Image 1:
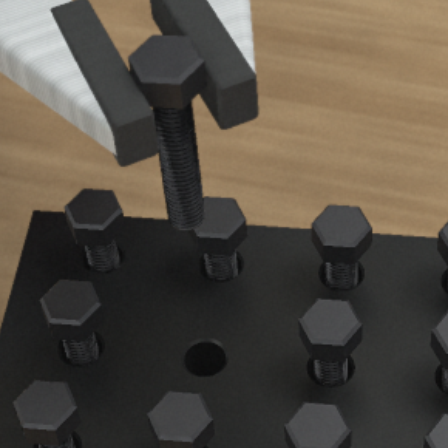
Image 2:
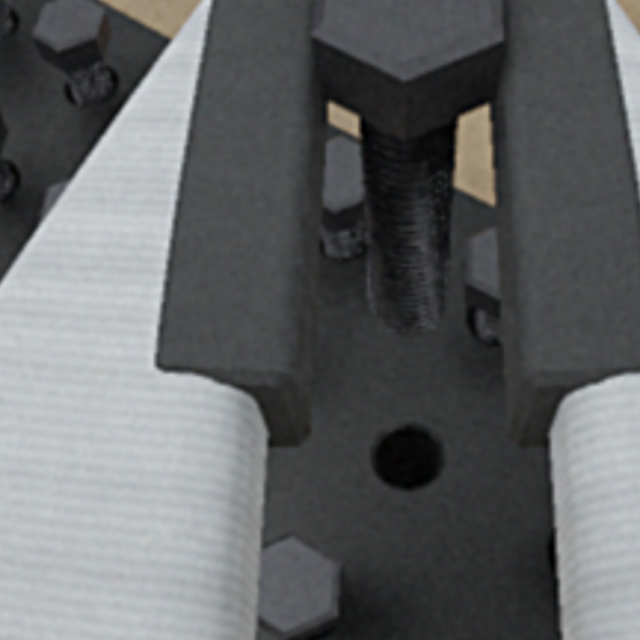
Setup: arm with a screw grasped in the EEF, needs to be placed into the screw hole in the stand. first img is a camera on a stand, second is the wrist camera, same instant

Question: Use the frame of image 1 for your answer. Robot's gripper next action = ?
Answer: It's lined up and straight, so push it straight in.
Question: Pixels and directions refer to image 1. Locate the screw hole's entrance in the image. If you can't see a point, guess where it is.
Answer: (204, 357)
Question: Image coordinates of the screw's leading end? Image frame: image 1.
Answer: (186, 216)
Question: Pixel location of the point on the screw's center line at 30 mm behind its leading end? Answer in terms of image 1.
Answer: (168, 80)
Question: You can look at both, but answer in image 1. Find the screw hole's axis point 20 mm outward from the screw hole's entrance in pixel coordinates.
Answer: (196, 289)
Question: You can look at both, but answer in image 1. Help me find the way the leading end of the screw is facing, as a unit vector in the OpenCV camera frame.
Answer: [0.05, 0.61, 0.79]
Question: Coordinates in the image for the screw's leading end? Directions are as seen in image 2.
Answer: (408, 303)
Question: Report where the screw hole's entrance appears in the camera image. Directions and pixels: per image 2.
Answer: (408, 456)
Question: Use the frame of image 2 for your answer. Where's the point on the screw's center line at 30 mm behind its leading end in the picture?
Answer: (408, 51)
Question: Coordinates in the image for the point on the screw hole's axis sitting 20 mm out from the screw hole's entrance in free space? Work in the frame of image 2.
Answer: (407, 392)
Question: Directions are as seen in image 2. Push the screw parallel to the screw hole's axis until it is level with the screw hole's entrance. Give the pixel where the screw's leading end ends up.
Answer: (408, 455)
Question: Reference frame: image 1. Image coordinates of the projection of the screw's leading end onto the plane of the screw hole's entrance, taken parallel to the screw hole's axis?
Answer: (204, 357)
